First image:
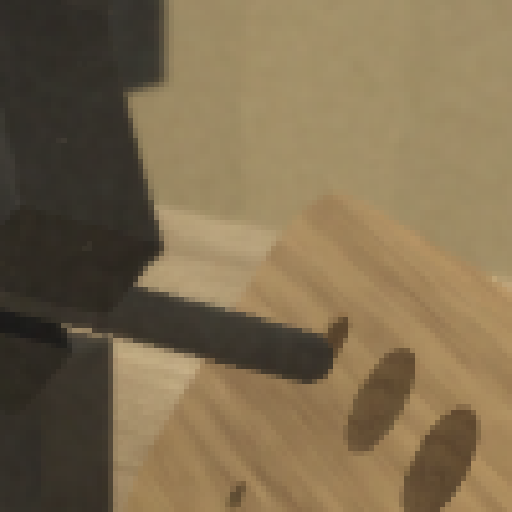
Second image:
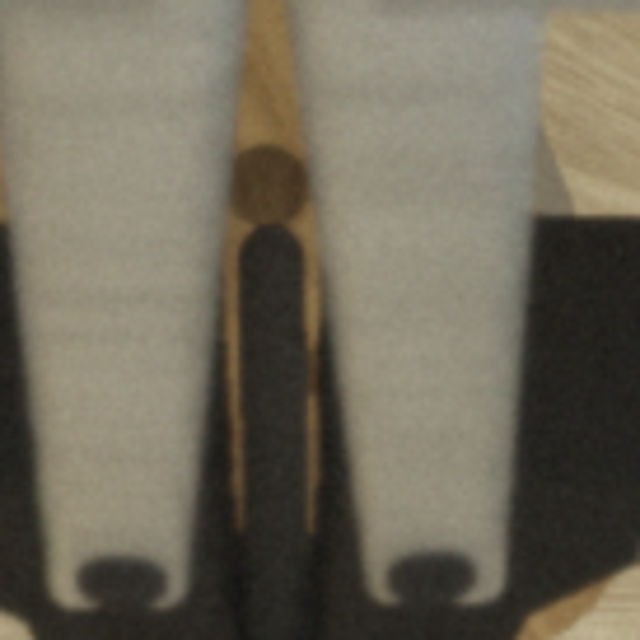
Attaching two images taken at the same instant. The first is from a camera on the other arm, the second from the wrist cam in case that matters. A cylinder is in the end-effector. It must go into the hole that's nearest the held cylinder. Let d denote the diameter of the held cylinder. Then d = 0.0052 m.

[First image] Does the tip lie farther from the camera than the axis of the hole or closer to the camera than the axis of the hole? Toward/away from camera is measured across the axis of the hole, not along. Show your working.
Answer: The first image: tip at [326, 362], hole at [328, 344]
The second image: tip at [271, 232], hole at [266, 190]
Let g be the gap along the axis, d the offset away from the first image's camera, and s the offset downward in the first image
s ≈ 1.6 mm
In the first image it looks -0.7 mm out along the axis: 0.93 g + 0.38 d = -0.7
In the second image it looks 2.9 mm out along the axis: 0.48 g - 0.7 d + 0.52 s = 2.9
Solving: g = 0.4 mm, d = -2.7 mm
So: Closer
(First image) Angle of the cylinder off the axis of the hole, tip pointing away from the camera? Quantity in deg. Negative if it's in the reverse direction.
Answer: 17
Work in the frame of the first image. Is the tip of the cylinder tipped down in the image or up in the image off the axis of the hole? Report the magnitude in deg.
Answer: 11° up
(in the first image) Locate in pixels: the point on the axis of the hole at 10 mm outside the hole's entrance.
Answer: [243, 298]
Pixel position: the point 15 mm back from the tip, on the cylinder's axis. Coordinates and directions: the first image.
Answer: [204, 331]
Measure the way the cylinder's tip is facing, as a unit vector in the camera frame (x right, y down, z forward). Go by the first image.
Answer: [0.70, 0.15, 0.70]
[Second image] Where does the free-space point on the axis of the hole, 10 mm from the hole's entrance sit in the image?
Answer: [266, 265]
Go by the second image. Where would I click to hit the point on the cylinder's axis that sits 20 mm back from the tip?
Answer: [275, 463]
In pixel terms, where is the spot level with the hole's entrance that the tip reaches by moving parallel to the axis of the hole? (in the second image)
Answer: [271, 229]
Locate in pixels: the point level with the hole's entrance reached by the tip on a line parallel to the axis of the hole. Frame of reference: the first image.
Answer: [329, 364]
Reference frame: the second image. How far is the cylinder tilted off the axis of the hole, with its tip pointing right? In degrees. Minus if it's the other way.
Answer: -1
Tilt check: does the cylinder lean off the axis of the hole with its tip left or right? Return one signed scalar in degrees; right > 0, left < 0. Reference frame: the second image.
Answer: -1
